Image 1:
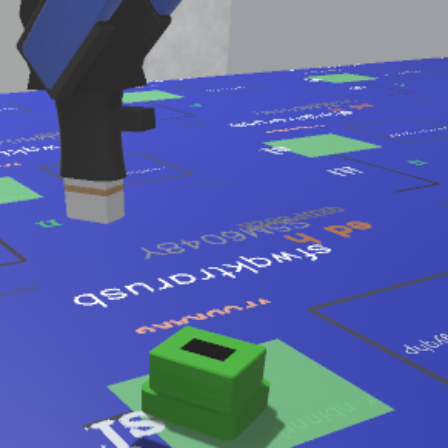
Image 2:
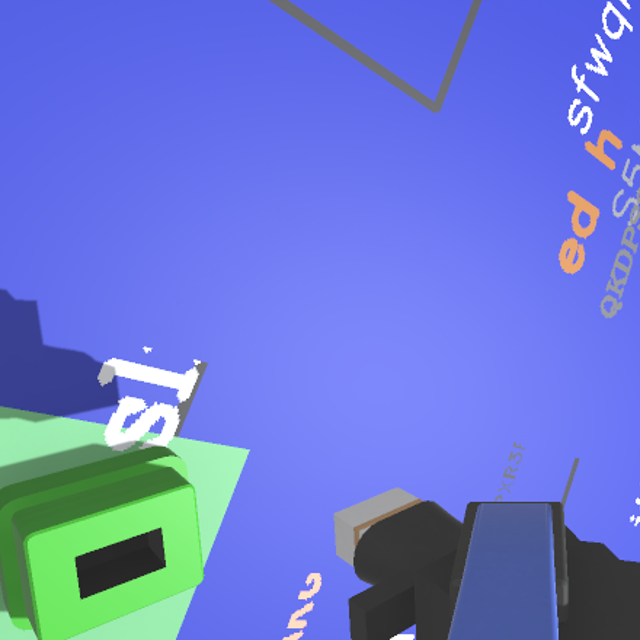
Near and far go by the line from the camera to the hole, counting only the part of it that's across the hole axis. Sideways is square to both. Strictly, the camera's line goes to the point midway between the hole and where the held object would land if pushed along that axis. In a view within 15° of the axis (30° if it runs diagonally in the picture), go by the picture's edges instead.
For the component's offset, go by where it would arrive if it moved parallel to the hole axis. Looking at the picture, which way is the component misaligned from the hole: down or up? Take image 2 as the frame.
Up

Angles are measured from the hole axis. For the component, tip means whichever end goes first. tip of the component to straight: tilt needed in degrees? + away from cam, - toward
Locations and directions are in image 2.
+2°

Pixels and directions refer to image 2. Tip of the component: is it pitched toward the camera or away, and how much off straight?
Toward, 2°

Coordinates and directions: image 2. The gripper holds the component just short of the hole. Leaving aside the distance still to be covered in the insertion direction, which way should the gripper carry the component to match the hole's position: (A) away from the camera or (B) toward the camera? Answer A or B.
B

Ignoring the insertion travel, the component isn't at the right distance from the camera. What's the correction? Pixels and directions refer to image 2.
Bring it closer to the camera.

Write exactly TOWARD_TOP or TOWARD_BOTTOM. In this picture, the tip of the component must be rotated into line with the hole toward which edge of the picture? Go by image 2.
TOWARD_TOP

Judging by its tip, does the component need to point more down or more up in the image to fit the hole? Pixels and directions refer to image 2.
up
